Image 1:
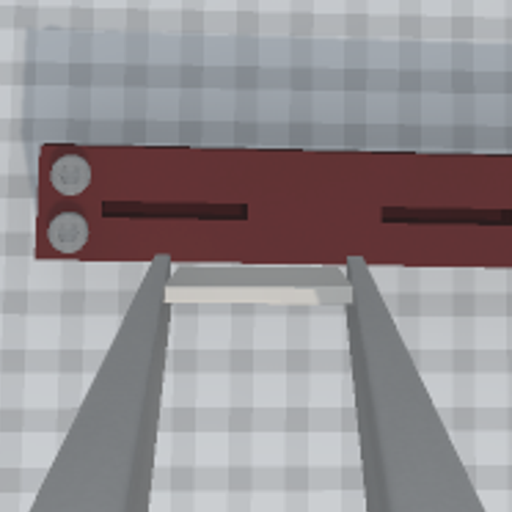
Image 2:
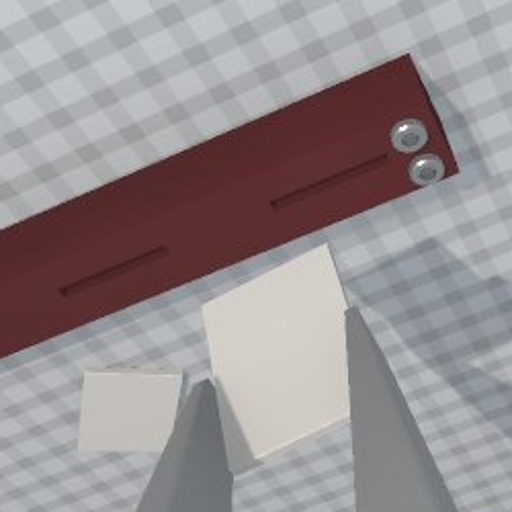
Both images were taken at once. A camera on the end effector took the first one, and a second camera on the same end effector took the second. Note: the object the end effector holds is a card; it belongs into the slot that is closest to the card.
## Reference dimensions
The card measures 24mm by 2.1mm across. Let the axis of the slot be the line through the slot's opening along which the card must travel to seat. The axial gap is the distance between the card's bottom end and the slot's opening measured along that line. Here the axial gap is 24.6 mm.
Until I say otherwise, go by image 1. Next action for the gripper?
Swing the card's tail end 5° to the right and 2° toward the bottom of the picture, pivoting on its leading end. Shift the card 12 mm to the left and 8 mm toward the top of the picture. Then slide it straight in.
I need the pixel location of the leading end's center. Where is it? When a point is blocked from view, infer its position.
(258, 273)
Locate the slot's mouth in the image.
(175, 210)
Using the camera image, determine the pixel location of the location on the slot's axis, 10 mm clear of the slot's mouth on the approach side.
(176, 215)
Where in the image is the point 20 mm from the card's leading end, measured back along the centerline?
(258, 286)
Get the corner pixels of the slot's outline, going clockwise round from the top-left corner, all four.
(102, 200), (247, 203), (247, 220), (101, 217)
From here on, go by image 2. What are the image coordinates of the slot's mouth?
(329, 182)
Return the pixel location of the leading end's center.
(266, 277)
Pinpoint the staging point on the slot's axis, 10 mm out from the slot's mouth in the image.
(336, 218)
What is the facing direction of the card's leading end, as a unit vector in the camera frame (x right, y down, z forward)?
[-0.20, -0.58, 0.79]
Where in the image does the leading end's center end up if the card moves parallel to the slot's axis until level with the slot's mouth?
(256, 181)
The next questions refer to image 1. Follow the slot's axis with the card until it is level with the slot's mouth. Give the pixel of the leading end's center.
(245, 255)
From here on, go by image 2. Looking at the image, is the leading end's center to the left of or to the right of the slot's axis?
Left
